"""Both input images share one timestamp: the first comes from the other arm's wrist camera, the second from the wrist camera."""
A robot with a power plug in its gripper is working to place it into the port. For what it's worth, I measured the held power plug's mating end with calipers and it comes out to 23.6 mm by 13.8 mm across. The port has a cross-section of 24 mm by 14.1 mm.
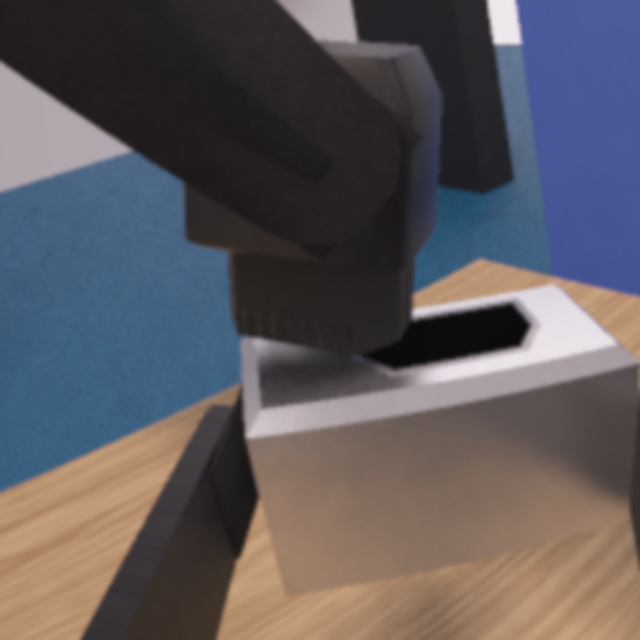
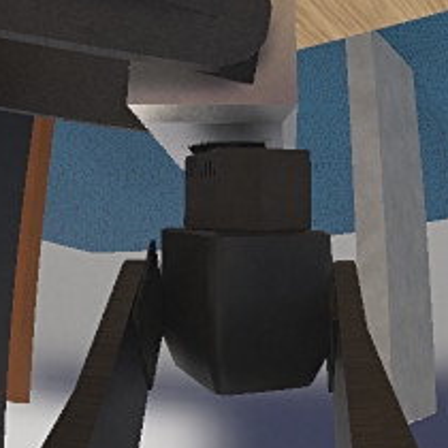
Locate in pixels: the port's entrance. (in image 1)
(445, 336)
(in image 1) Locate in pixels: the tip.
(314, 325)
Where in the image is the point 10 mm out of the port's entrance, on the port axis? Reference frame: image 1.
(439, 268)
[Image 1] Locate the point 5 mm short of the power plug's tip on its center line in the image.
(314, 290)
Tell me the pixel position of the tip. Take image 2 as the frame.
(240, 154)
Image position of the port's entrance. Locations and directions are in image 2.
(230, 155)
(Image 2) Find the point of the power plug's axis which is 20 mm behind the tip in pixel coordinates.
(239, 275)
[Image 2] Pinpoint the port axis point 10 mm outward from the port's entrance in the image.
(229, 207)
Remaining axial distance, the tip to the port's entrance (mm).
3 mm
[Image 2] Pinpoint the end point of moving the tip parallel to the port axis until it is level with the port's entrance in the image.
(240, 135)
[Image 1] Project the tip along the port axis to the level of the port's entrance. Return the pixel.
(318, 346)
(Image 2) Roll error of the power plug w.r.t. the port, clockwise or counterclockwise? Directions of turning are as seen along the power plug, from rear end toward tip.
Clockwise
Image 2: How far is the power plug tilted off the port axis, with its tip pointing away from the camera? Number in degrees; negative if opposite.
-6
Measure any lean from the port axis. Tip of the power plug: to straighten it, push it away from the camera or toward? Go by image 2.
Away
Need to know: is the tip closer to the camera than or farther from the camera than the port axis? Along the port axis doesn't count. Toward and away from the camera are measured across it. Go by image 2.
Closer
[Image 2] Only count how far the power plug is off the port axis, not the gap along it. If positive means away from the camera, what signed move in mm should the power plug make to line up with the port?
+17 mm
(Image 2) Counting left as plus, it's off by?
-2 mm
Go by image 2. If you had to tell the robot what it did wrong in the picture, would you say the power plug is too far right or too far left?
I'd say it's too far right.
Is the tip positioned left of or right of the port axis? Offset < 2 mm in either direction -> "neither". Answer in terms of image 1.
Left
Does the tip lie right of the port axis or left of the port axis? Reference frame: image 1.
Left
